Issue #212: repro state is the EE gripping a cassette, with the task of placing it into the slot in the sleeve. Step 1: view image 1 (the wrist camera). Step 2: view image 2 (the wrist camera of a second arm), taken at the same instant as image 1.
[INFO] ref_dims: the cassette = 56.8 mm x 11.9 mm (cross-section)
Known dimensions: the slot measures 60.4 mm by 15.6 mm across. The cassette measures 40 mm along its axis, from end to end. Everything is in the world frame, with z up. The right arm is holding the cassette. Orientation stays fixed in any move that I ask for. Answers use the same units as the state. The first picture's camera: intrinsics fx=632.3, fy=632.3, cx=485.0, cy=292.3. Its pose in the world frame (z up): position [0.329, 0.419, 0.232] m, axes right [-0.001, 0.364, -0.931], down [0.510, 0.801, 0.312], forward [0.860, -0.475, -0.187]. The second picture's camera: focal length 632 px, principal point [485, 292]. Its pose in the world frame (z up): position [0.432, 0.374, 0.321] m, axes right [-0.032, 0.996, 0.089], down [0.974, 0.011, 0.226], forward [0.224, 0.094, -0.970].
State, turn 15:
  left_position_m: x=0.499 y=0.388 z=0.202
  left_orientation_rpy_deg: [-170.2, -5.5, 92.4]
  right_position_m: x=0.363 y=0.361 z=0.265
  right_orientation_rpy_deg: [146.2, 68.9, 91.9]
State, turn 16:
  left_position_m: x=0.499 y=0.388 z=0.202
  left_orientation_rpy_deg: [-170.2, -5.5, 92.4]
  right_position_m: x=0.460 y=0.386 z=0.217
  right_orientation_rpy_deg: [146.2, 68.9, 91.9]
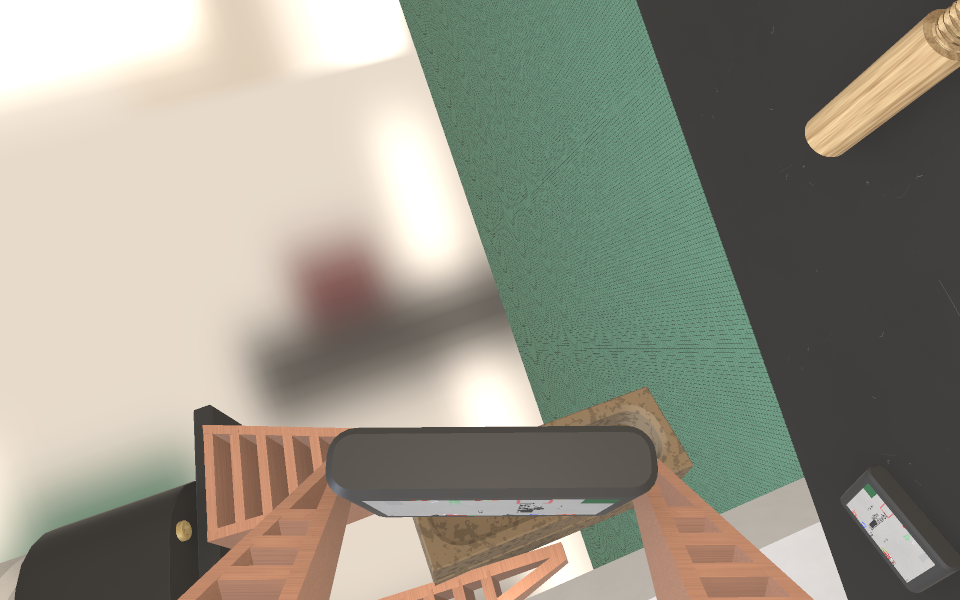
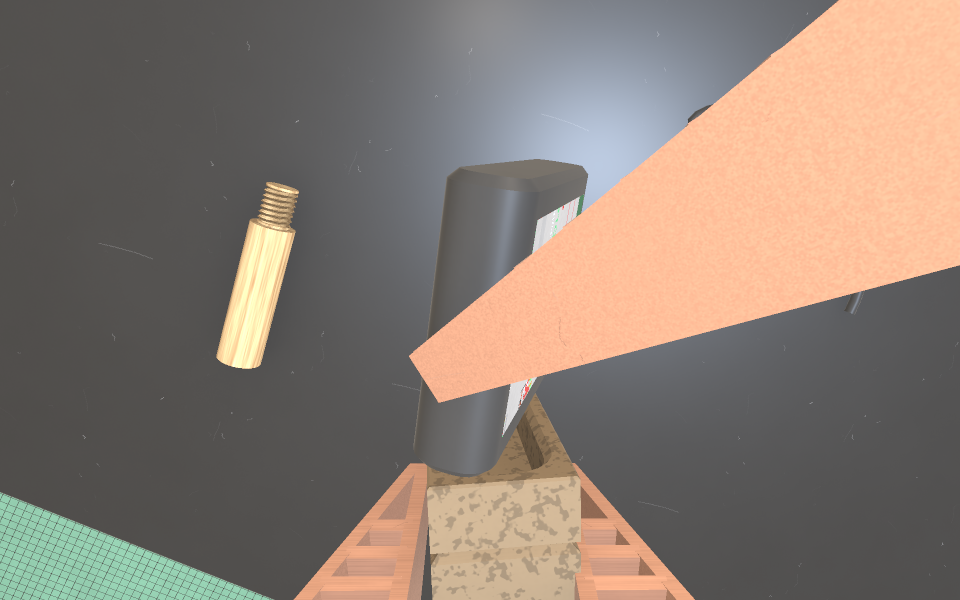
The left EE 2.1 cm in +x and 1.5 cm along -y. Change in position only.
x=0.021 y=-0.015 z=0.000
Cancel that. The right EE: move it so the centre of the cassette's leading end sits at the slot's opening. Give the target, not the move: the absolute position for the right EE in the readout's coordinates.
x=0.468 y=0.385 z=0.201
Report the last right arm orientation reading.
[146.2, 68.9, 91.9]
